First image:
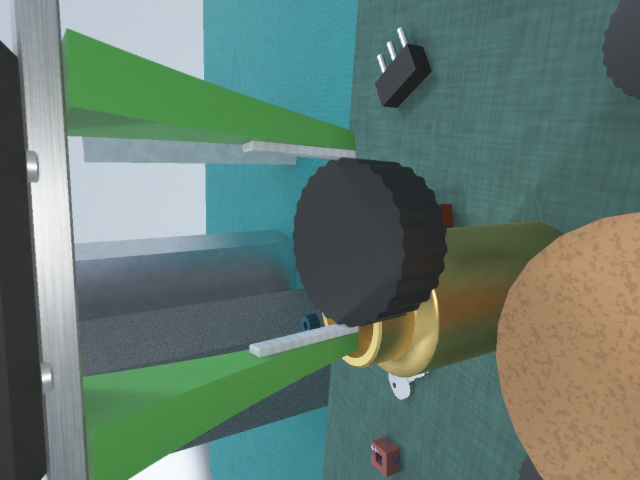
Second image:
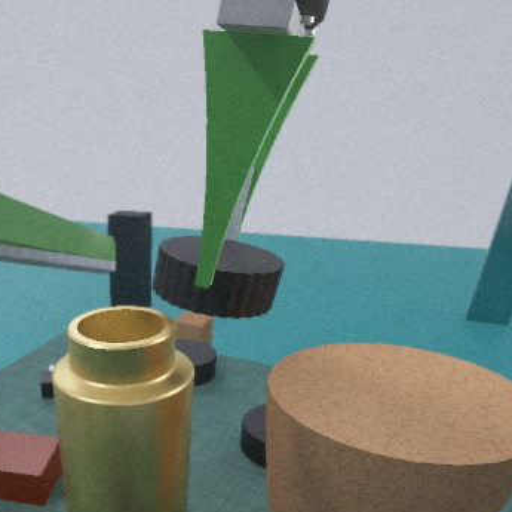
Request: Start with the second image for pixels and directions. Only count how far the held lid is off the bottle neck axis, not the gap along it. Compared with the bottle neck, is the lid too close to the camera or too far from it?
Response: Too far
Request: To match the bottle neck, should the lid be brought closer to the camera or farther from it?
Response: Closer
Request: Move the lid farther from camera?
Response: No
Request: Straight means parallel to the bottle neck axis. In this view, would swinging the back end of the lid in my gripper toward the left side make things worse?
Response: No
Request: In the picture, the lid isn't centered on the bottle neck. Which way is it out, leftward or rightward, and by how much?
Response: Rightward, 35 mm
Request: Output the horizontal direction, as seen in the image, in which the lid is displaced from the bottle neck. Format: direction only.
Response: right
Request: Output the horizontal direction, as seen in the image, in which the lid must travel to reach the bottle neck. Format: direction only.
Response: left
